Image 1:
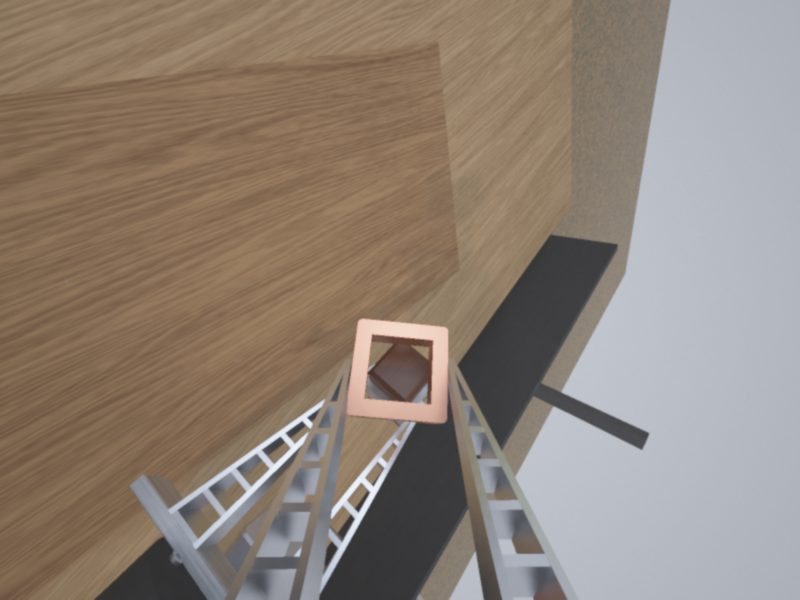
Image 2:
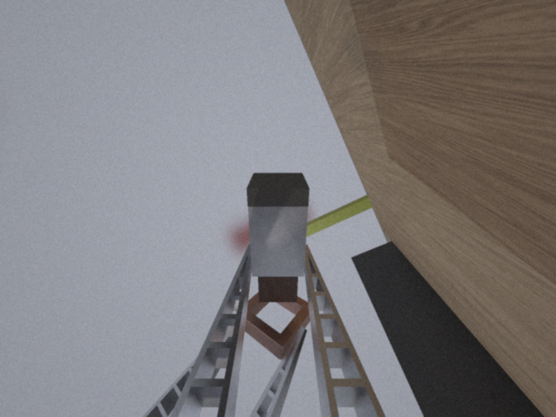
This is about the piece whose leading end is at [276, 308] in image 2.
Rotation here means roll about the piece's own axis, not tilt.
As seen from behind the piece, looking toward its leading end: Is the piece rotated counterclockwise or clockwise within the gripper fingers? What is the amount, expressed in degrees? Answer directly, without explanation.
clockwise, 5 deg
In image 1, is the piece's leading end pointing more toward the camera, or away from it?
away
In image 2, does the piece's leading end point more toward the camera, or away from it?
toward
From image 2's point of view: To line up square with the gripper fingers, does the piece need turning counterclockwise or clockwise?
clockwise
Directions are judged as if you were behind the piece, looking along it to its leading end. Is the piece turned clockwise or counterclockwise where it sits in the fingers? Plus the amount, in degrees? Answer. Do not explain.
clockwise, 5 deg
